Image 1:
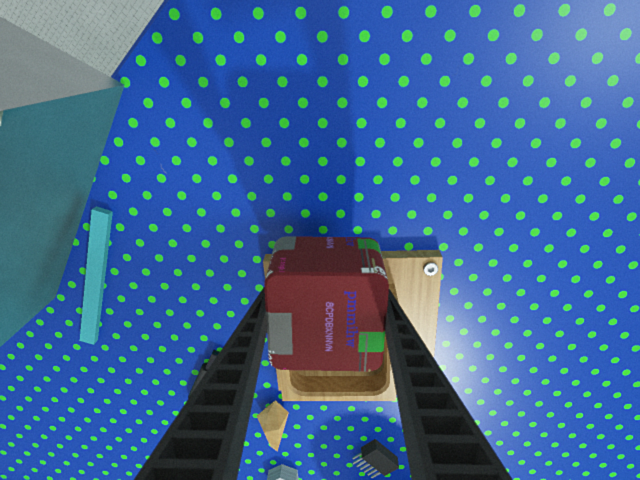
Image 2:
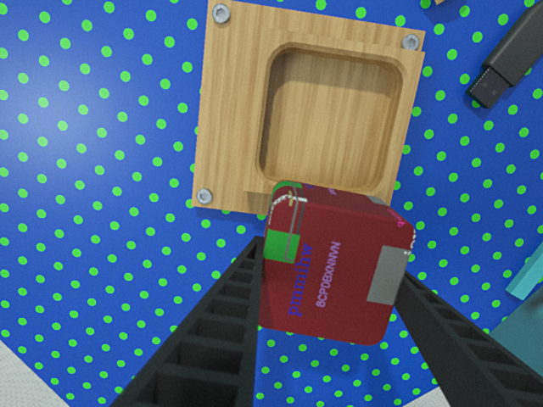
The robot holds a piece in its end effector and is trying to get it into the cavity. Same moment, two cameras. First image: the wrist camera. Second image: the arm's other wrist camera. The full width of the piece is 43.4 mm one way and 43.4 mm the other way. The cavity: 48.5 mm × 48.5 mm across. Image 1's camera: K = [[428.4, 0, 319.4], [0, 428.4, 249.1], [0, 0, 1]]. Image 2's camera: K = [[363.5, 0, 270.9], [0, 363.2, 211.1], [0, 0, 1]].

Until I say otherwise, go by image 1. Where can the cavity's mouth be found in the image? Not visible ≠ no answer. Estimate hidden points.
(336, 356)
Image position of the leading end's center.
(326, 282)
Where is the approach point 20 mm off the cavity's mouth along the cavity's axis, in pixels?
(336, 386)
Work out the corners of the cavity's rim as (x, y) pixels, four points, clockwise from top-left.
(282, 315), (388, 313), (386, 393), (291, 394)
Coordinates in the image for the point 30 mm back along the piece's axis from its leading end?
(326, 323)
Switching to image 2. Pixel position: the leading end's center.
(319, 241)
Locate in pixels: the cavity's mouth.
(329, 124)
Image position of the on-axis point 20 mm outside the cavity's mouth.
(340, 126)
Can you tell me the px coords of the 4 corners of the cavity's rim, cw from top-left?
(273, 43), (409, 64), (379, 196), (256, 180)
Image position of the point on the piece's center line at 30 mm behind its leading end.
(330, 275)
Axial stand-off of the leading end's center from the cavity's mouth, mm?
5 mm
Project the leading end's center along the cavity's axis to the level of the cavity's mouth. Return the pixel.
(317, 237)
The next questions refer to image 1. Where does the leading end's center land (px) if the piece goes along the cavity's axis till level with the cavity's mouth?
(326, 276)
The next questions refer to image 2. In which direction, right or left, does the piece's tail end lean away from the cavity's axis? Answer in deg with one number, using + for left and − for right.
2
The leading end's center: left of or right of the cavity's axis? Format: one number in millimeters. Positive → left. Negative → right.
3
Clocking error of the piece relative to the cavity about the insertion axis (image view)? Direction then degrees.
CW 3 deg
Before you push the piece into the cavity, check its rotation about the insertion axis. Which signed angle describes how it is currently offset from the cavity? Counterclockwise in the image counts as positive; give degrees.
-3°
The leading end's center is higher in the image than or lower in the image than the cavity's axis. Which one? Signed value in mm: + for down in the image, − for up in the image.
44
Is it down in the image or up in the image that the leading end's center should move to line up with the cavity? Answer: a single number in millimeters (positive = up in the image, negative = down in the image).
44
